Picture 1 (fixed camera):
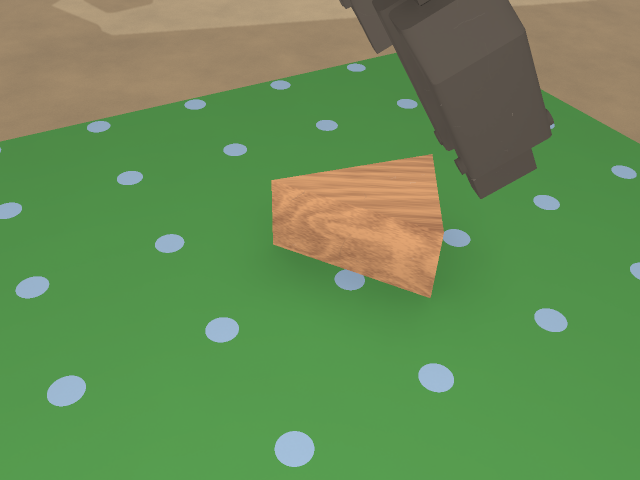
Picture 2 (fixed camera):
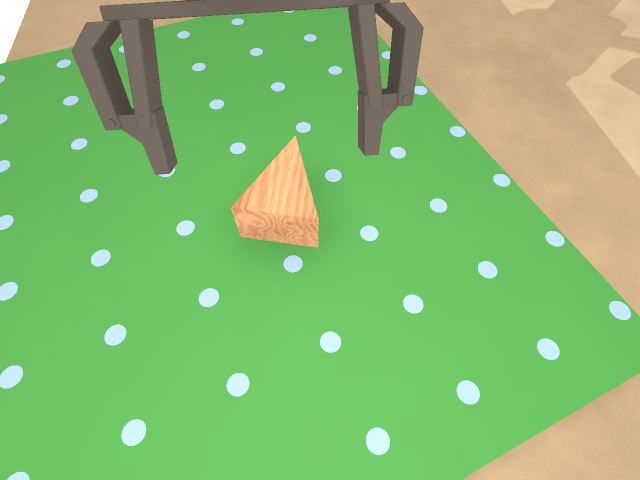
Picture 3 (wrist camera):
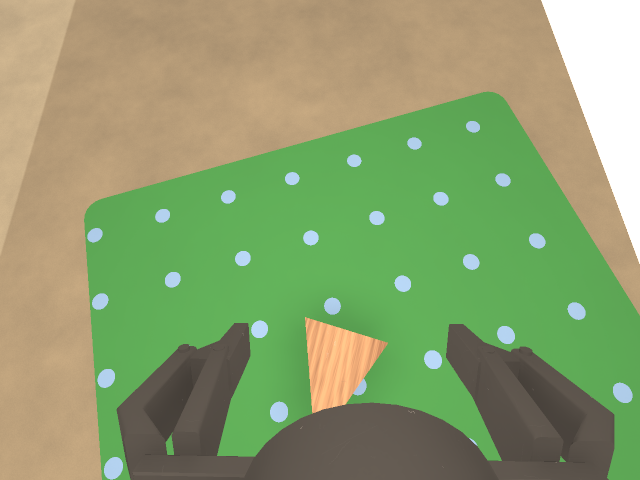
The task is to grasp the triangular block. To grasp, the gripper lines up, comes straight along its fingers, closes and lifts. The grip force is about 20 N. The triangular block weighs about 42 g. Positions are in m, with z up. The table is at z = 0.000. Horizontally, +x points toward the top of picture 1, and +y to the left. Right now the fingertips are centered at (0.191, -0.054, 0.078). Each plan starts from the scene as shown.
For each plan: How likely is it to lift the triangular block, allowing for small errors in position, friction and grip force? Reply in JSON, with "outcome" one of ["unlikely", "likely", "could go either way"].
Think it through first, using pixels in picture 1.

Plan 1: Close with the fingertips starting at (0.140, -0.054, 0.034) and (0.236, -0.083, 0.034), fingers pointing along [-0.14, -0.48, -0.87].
Open fingertips: (442, 276) and (471, 137)
Their height above the table: 0.034 m
Way in: clear.
The fingers overlap it by 0.007 m from their tips.
They meet a corner or a slope.
That's too steep for friction to hold.
Answer: {"outcome": "unlikely"}

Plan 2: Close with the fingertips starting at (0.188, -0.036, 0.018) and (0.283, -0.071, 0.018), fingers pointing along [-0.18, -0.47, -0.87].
Open fingertips: (376, 224) and (429, 118)
Their height above the table: 0.018 m
Way in: a finger hits the triangular block at (327, 189).
Answer: {"outcome": "unlikely"}

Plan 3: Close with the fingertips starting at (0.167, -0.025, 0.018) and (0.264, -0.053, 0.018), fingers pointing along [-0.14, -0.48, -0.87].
Open fingertips: (352, 258) and (399, 136)
Their height above the table: 0.018 m
Way in: clear.
The fingers overlap it by 0.026 m from their tips.
Width at the pads: 0.044 m
Once gripped, the pads press on it about 20° from head-on.
Weight: about 42 g
Center of mass: (378, 220)
The pads can hold that.
Answer: {"outcome": "likely"}

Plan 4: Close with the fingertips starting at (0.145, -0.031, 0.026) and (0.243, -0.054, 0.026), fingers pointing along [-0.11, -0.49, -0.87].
Open fingertips: (375, 280) and (408, 143)
Their height above the table: 0.026 m
Way in: clear.
The fingers overlap it by 0.016 m from their tips.
Width at the pads: 0.049 m
Once gripped, the pads press on it about 20° from head-on.
Weight: about 42 g
Center of mass: (378, 220)
The pads can hold that.
Answer: {"outcome": "likely"}

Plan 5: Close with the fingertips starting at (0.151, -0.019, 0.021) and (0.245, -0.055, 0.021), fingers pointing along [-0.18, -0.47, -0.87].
Open fingertips: (340, 279) and (407, 149)
Their height above the table: 0.021 m
Way in: clear.
The fingers overlap it by 0.022 m from their tips.
Width at the pads: 0.044 m
Once gripped, the pads press on it about 20° from head-on.
Weight: about 42 g
Center of mass: (378, 220)
The pads can hold that.
Answer: {"outcome": "likely"}

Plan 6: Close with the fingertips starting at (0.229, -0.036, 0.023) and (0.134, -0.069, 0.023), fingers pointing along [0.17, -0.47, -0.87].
Open fingertips: (371, 162) and (482, 310)
Their height above the table: 0.023 m
Way in: clear.
The fingers overlap it by 0.019 m from their tips.
Width at the pads: 0.051 m
Once gripped, the pads press on it head-on.
Weight: about 42 g
Center of mass: (378, 220)
The pads can hold that.
Answer: {"outcome": "likely"}
